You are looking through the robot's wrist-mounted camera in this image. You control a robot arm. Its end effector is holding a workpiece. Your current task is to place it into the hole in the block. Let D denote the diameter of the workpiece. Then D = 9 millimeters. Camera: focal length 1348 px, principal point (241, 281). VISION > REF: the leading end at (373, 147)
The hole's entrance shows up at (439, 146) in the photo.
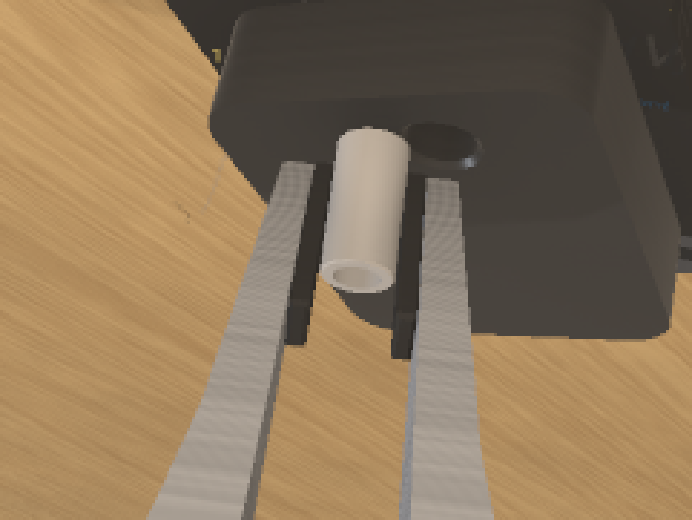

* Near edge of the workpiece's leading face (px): (376, 128)
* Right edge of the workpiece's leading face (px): (409, 152)
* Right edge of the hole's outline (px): (476, 154)
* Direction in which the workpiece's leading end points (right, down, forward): [0.15, -0.90, 0.41]
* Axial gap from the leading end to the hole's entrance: 1.7 mm
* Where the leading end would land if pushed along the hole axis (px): (376, 136)
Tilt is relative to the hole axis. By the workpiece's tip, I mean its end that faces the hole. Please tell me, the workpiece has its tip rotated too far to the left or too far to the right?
Too far to the left.
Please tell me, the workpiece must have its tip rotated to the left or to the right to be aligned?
To the right.
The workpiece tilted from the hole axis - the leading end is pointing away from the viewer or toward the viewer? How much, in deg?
0.4° away
